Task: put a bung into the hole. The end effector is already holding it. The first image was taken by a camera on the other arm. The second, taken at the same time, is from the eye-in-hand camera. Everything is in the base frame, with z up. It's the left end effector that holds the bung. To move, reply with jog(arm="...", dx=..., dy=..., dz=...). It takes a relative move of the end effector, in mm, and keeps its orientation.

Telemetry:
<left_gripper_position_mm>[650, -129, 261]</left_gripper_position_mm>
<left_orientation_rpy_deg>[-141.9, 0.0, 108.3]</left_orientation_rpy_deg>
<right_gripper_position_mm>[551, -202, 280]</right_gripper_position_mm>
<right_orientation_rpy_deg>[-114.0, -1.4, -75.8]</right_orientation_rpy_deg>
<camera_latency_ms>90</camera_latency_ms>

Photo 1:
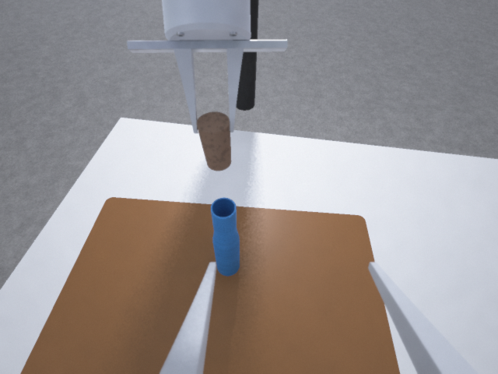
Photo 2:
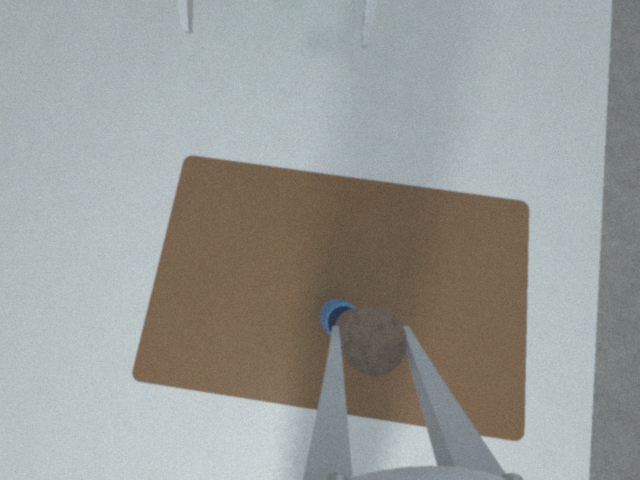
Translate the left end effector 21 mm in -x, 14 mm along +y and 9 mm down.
jog(arm="left", dx=-21, dy=14, dz=-9)
